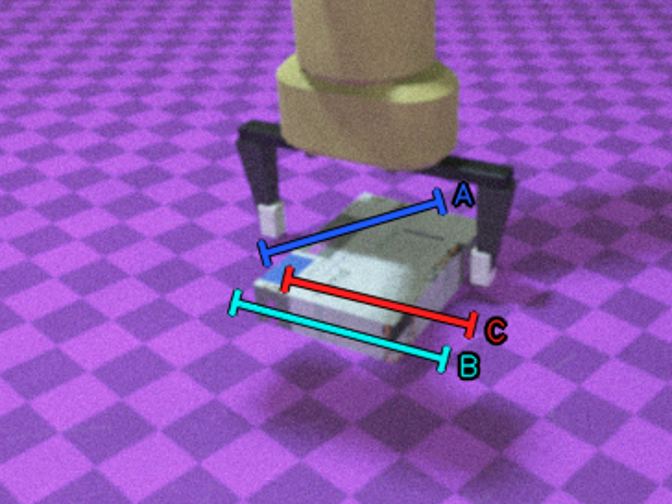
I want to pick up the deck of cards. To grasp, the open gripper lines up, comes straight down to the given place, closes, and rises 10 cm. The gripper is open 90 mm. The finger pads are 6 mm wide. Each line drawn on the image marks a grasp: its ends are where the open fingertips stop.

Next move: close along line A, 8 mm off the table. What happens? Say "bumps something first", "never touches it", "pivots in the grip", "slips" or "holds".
slips
